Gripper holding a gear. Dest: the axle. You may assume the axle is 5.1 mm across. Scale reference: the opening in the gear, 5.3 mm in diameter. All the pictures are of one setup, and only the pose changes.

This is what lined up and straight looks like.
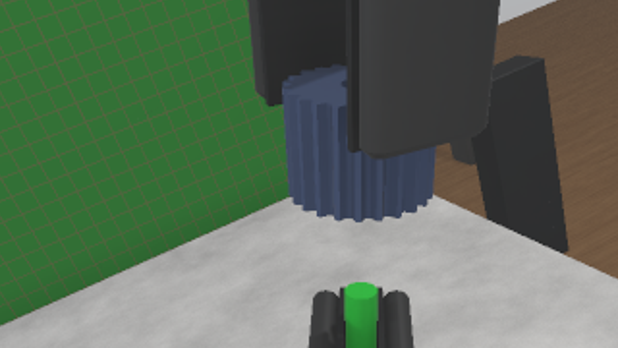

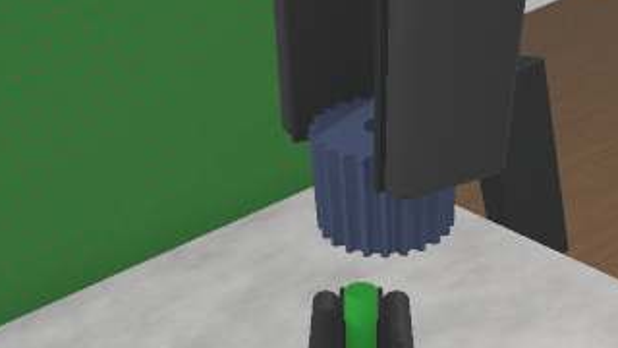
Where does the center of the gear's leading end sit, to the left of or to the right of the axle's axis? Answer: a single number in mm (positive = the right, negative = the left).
3.6

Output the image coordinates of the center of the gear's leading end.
(385, 218)

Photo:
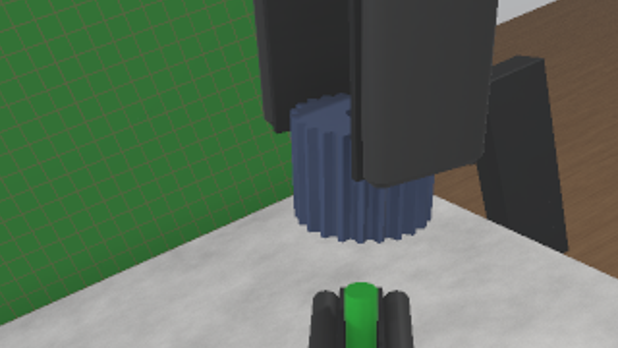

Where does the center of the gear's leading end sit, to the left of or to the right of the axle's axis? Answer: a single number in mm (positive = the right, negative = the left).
0.3

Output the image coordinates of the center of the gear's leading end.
(363, 212)

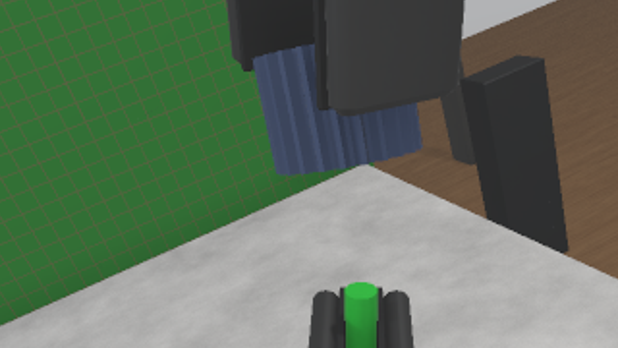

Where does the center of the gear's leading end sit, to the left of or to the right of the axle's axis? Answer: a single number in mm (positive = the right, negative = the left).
-1.6

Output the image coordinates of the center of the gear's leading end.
(349, 159)

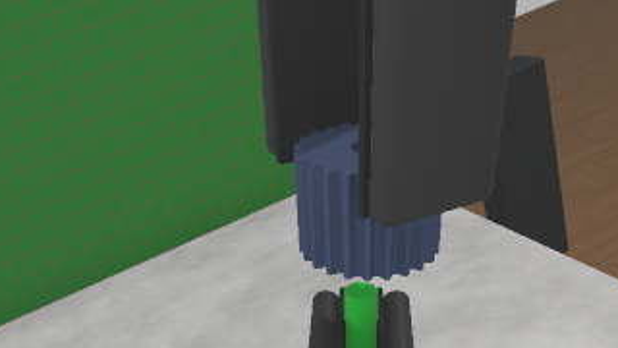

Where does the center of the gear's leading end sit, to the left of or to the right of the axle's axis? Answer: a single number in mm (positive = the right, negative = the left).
1.2

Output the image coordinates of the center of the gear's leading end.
(369, 245)

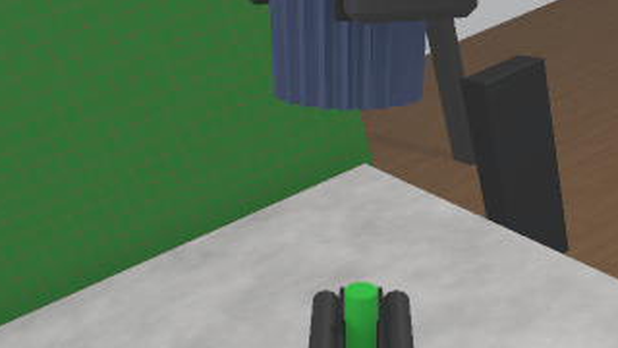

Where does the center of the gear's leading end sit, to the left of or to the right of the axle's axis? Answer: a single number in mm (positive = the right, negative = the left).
-1.7

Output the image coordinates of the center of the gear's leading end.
(348, 94)

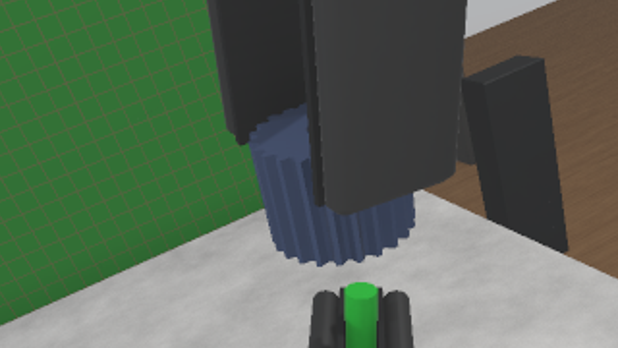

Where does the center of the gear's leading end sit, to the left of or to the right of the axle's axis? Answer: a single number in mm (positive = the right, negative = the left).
-2.5

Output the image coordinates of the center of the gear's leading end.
(343, 226)

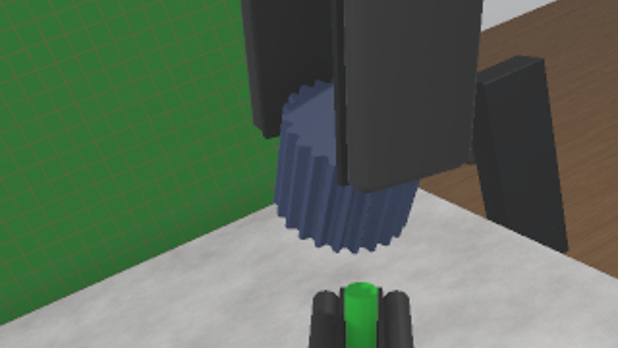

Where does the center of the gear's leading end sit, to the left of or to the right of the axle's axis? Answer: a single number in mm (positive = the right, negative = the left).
-2.9

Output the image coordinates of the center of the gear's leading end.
(341, 204)
